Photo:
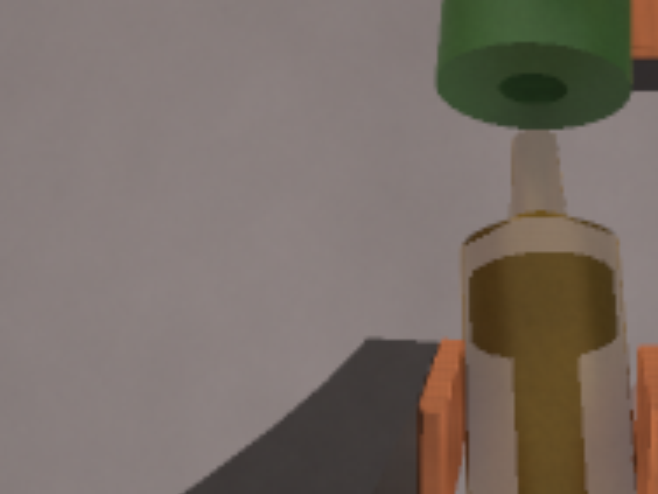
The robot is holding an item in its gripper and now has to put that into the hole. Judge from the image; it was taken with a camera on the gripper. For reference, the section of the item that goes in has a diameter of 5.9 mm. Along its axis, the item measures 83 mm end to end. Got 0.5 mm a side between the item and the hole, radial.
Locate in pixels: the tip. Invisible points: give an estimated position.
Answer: (534, 139)
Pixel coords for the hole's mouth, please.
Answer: (533, 89)
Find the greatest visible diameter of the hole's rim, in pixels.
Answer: 69
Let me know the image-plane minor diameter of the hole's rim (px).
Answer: 30
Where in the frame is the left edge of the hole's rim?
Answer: (498, 87)
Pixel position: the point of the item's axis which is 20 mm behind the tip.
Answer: (543, 317)
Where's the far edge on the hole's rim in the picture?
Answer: (532, 104)
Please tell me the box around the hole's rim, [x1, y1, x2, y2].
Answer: [498, 73, 567, 104]
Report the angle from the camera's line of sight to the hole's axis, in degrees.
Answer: 64
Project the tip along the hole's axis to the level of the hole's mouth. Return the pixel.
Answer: (535, 120)
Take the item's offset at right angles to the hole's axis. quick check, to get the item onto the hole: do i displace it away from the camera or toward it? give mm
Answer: toward the camera, 7.6 mm
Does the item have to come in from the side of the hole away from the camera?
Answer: Yes
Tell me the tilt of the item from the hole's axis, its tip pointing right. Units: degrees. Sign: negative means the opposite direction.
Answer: -5
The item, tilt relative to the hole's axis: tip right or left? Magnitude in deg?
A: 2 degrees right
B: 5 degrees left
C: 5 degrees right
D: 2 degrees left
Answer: B
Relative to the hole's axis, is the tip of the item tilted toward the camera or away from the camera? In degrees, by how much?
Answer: 5 degrees away
